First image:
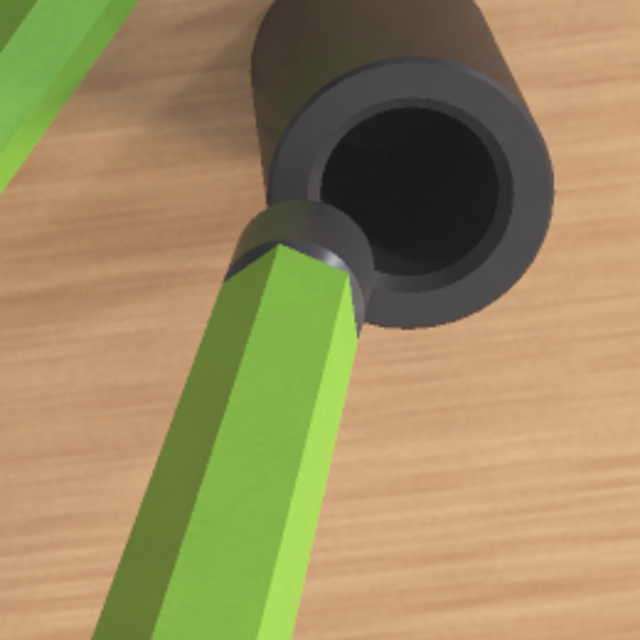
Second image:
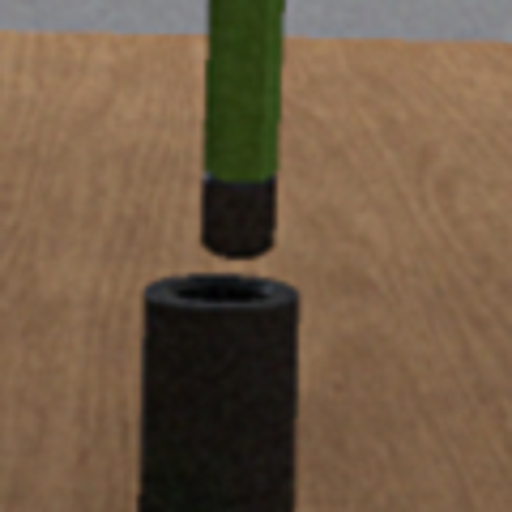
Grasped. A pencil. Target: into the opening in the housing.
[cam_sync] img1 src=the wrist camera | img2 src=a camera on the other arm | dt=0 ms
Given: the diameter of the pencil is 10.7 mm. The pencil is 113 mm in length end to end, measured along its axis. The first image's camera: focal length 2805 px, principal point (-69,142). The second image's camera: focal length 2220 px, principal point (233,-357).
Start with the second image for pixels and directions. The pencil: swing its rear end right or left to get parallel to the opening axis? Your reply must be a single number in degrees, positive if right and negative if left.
-1

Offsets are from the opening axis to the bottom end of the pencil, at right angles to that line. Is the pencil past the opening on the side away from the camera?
No

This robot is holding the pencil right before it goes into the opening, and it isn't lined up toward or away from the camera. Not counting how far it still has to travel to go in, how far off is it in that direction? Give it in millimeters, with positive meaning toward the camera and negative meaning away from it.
+9 mm

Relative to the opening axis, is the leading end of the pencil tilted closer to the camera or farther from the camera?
Farther

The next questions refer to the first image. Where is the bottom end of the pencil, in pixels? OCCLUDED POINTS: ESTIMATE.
(304,261)

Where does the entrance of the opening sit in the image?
(410,196)

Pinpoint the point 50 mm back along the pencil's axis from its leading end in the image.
(223,536)

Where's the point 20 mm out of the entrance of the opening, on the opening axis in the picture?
(434,276)

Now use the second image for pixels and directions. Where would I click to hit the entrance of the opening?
(221,289)

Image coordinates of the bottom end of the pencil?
(237,248)

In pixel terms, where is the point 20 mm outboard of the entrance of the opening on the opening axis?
(225,149)

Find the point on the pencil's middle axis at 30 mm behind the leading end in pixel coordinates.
(245,39)

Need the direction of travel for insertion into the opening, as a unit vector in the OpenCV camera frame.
[-0.03, 1.00, -0.06]

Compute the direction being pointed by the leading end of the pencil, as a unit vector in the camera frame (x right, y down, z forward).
[-0.04, 1.00, 0.09]

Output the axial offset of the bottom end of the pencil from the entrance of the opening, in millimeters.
8 mm

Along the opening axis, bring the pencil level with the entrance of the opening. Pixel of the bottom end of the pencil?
(235,304)

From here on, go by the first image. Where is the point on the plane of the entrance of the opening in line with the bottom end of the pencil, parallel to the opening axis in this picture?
(299,231)

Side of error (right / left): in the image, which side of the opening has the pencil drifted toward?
Left

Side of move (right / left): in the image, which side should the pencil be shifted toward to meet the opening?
Right

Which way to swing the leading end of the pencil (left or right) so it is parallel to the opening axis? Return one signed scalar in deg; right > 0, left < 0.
-9
